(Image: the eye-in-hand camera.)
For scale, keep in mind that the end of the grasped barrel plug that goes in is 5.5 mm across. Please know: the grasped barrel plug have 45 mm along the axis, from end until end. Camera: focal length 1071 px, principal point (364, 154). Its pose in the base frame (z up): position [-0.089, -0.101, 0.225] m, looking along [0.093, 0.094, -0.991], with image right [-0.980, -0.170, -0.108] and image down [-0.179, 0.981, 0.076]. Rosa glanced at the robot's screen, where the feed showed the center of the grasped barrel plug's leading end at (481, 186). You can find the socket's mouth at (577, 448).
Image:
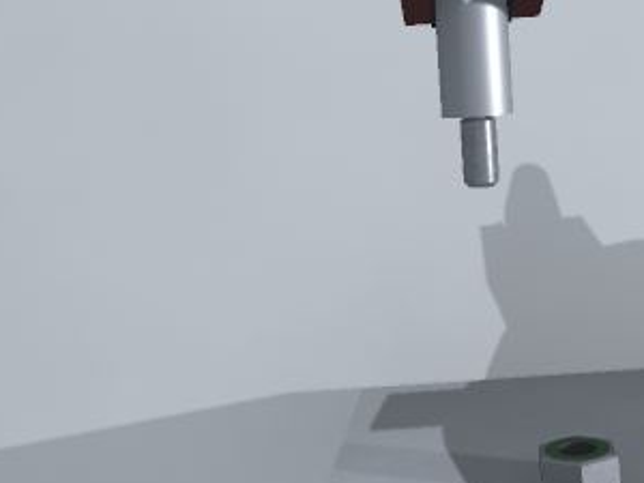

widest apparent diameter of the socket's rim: 41 px
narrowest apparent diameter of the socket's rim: 14 px

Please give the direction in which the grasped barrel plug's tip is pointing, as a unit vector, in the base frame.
[-0.24, 0.97, -0.01]

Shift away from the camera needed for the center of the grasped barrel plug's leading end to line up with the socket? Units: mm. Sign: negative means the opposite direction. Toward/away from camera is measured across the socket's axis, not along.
-4.7

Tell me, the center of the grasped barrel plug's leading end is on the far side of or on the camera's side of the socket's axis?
far side

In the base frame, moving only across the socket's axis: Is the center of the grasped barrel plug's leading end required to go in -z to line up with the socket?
no

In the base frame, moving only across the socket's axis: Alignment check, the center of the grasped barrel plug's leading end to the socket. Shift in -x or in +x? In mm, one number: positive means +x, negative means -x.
-10.2
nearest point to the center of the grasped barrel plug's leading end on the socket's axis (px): (553, 183)
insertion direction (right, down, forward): [0.10, 0.99, 0.07]

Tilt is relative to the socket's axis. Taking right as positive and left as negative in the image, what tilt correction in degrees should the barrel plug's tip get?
2°

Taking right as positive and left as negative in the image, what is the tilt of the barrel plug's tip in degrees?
-2°

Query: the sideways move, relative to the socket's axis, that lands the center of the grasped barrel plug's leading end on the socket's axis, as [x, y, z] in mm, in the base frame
[-10.2, -2.8, 4.9]
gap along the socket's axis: 40.2 mm
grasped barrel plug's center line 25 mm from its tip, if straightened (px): (466, 23)
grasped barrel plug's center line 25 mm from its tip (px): (471, 23)
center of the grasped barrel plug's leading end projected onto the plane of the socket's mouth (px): (505, 441)
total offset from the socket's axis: 11.7 mm
